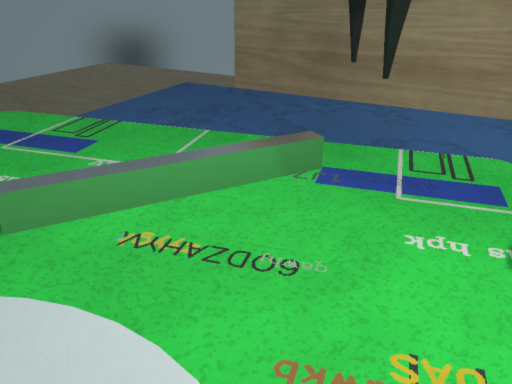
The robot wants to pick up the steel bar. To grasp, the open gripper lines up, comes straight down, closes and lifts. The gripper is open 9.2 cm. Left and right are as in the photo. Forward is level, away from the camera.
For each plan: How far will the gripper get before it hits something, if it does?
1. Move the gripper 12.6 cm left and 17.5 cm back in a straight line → All the way
